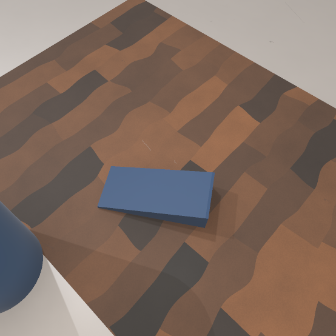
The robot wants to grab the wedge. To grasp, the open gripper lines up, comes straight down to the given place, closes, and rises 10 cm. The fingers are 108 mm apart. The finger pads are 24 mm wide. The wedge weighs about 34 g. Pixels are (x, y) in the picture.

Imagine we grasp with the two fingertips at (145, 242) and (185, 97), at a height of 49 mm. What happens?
The fingers miss it, and close on air.
